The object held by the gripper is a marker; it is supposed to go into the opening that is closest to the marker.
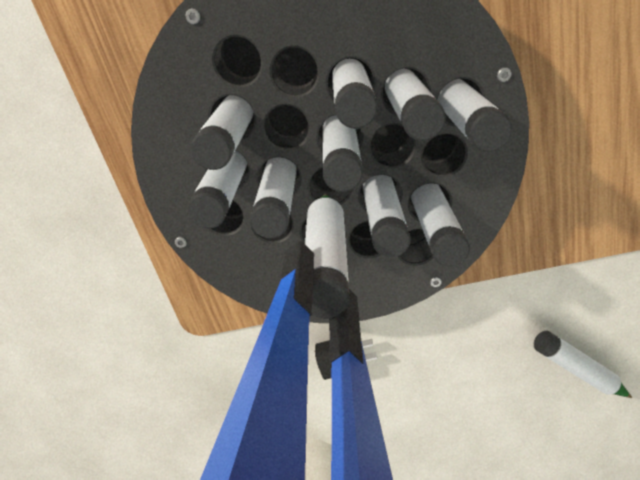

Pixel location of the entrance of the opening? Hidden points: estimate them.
[330, 186]
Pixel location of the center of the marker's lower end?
[325, 195]
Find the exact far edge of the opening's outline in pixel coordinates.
[330, 205]
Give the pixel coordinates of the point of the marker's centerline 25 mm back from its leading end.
[325, 215]
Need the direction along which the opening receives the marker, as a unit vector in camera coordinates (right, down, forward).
[0.01, -0.46, 0.89]
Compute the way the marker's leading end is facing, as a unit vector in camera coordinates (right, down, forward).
[0.01, -0.46, 0.89]
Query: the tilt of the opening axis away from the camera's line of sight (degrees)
22
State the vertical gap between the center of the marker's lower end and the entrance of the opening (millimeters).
14.2
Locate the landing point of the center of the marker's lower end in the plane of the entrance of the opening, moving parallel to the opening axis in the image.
[325, 185]
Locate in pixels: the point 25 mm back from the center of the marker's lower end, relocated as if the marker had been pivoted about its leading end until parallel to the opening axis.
[325, 215]
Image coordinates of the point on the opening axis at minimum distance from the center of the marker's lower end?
[330, 196]
